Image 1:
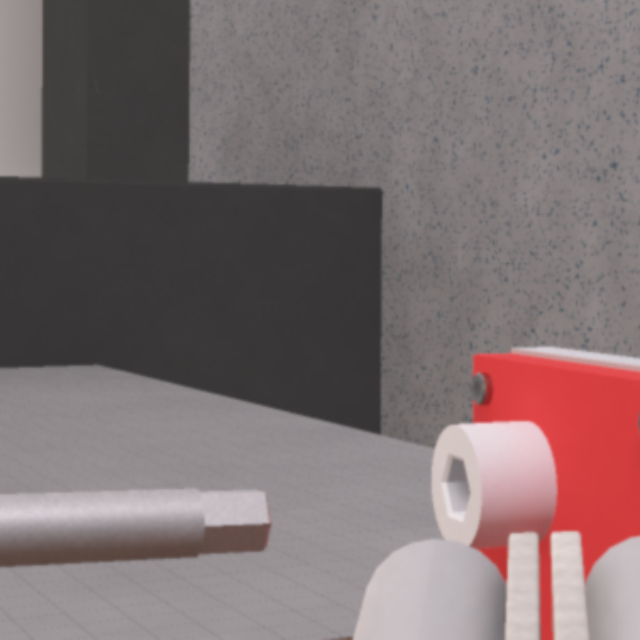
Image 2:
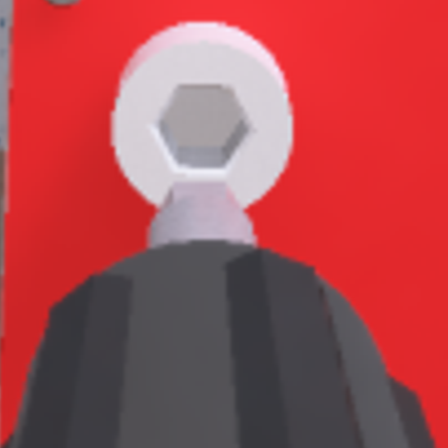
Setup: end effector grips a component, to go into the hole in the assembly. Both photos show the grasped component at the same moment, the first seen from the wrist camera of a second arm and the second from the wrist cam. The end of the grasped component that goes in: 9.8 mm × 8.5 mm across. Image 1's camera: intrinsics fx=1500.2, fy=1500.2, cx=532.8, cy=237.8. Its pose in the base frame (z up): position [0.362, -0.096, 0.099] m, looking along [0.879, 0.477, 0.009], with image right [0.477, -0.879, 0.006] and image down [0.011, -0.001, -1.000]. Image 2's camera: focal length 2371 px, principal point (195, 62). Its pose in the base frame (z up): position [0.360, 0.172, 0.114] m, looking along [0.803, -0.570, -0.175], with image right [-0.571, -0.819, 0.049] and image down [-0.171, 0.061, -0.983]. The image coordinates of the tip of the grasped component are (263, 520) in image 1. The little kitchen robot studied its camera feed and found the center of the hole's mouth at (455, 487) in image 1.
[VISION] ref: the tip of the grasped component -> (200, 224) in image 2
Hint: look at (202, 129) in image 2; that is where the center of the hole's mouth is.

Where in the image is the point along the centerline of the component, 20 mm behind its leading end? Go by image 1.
(125, 525)
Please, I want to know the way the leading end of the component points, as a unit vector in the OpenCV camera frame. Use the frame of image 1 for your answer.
[0.89, 0.05, 0.45]
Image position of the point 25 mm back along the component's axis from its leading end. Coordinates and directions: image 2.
(202, 286)
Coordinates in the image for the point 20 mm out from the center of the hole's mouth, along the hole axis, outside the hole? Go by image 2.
(203, 170)
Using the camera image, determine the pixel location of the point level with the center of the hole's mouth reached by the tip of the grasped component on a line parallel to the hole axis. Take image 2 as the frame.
(199, 155)
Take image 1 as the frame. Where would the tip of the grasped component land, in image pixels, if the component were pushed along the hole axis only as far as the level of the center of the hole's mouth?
(455, 505)
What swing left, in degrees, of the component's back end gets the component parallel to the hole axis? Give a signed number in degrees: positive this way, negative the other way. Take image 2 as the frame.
0
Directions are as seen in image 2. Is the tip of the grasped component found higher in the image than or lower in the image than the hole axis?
Lower
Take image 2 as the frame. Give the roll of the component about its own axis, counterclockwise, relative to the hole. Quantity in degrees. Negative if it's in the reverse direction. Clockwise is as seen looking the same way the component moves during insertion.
4
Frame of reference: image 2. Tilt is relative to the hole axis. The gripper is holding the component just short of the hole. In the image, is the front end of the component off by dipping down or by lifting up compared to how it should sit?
down
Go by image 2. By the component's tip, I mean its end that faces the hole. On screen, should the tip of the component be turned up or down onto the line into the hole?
up
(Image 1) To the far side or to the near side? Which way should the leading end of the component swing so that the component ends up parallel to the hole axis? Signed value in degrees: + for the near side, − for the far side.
0
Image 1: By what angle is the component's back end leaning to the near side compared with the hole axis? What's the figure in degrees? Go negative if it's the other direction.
0
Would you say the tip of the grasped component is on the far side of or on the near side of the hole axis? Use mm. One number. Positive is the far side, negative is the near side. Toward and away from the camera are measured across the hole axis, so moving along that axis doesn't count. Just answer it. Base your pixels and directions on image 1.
0.7
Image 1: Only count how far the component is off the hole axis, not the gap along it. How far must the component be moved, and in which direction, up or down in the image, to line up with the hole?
2.8 mm up
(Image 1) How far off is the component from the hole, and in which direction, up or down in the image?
2.8 mm down
